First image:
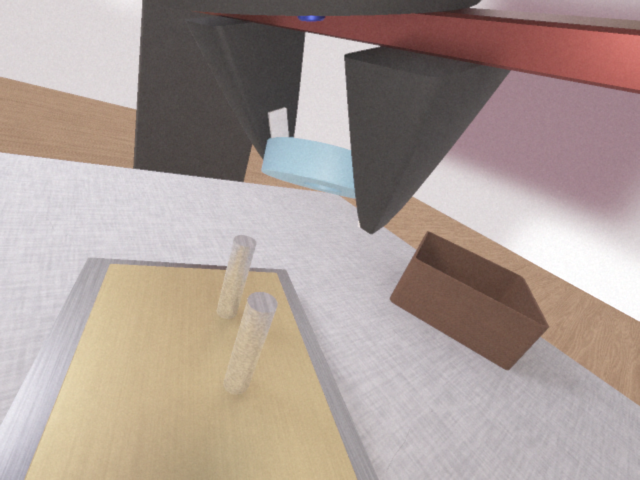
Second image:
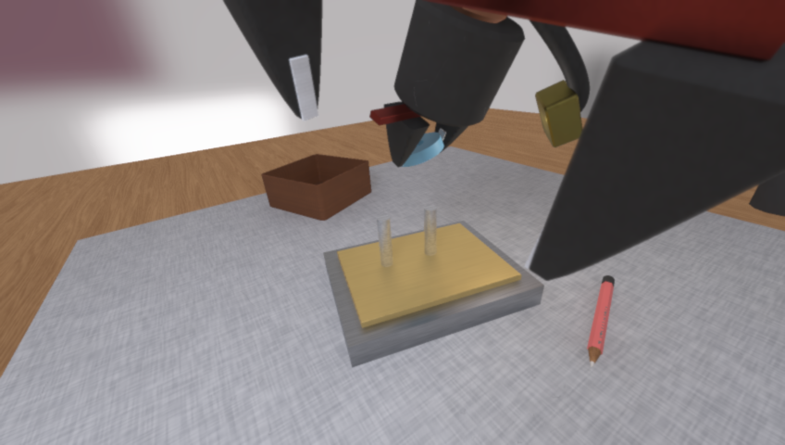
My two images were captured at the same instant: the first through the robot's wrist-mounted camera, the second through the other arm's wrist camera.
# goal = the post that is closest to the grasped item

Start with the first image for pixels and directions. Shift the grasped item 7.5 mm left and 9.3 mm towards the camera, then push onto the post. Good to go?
Not yet. Tilt the grasped item's tail end 6 degrees right and 19 degrees towards the camera, pivoting on its leading end. Then make that move, and push it straight on.
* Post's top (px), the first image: (262, 301)
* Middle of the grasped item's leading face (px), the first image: (322, 187)
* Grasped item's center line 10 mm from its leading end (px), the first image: (329, 160)
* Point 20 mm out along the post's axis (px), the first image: (275, 262)
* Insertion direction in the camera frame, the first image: [-0.33, 0.85, 0.41]
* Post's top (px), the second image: (430, 207)
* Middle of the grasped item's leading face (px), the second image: (420, 154)
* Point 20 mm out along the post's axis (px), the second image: (430, 188)
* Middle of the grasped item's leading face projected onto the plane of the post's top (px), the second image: (421, 204)
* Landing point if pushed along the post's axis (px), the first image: (284, 293)
